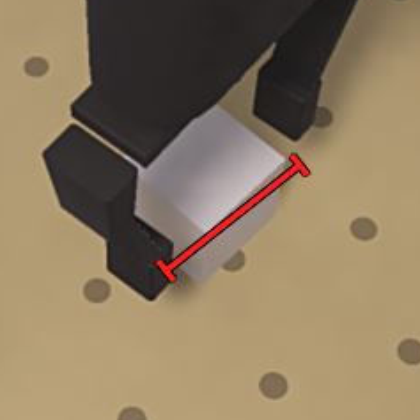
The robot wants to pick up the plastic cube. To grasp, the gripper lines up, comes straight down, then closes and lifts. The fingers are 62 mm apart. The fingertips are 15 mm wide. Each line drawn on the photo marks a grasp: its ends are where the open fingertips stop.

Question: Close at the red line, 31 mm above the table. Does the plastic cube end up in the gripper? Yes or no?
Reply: Yes
